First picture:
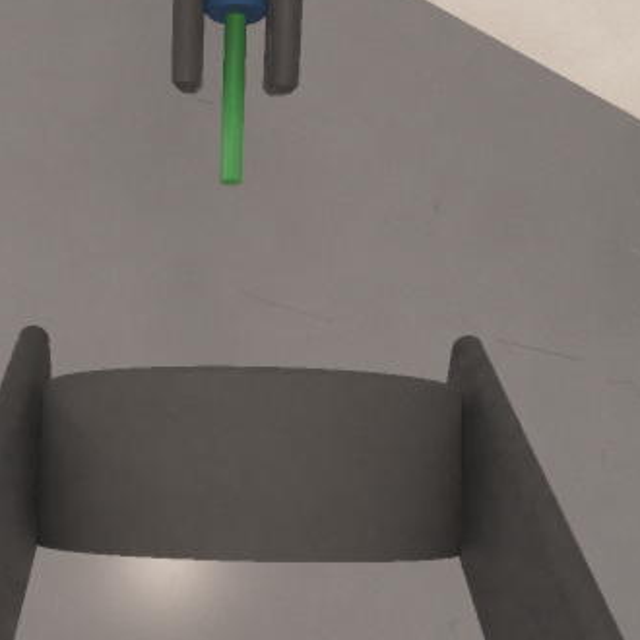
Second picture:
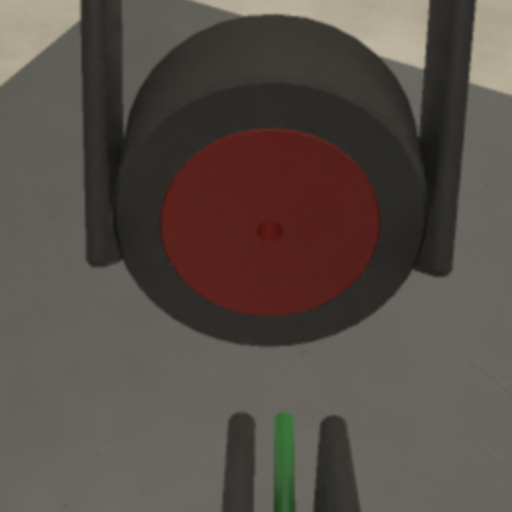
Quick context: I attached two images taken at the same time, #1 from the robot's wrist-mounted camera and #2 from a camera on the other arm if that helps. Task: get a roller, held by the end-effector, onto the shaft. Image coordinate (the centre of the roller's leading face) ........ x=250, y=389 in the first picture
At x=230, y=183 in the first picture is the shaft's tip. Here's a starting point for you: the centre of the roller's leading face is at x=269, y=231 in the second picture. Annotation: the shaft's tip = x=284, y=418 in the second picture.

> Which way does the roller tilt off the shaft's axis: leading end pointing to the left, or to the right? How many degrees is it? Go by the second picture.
0°
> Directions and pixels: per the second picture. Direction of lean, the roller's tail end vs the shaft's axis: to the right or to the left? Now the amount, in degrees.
0°
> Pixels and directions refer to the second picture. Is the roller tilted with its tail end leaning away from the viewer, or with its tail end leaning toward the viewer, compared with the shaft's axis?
Toward
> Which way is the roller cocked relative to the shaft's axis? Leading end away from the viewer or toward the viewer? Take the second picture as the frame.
Away
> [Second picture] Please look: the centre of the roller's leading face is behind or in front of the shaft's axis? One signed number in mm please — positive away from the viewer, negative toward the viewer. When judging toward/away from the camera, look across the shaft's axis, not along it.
-15.2
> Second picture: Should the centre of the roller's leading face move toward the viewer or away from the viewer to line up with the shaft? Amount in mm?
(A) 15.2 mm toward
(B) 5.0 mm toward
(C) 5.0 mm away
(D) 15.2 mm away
D
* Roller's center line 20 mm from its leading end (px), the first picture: x=247, y=544
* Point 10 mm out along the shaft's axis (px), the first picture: x=228, y=252
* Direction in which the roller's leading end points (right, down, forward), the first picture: [0.02, -1.00, 0.08]
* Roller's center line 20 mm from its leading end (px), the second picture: x=270, y=165
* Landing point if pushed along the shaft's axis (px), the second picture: x=268, y=342
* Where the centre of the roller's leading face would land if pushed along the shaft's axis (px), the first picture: x=257, y=158
